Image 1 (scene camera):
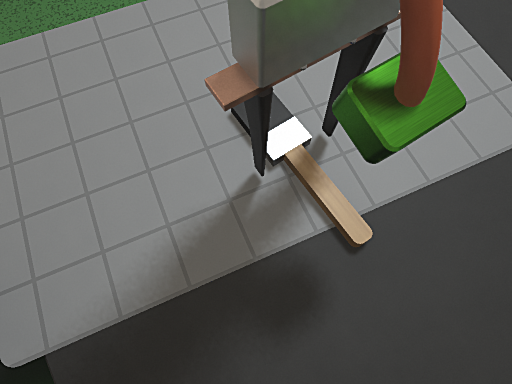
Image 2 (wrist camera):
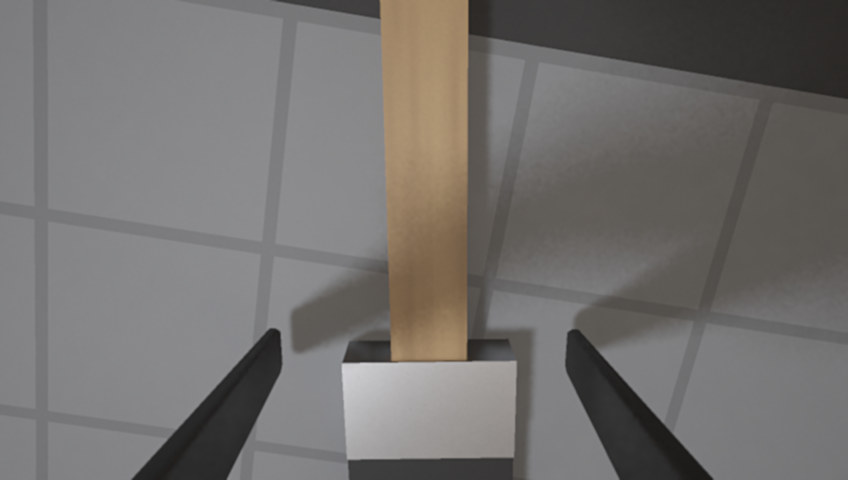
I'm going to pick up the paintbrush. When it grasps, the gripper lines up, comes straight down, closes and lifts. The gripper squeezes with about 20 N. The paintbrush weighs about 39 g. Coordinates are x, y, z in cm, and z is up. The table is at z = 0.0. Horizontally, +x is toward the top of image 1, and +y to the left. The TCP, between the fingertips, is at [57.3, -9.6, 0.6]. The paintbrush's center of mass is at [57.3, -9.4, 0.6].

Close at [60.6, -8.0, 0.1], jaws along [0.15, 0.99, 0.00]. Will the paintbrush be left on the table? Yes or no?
Yes
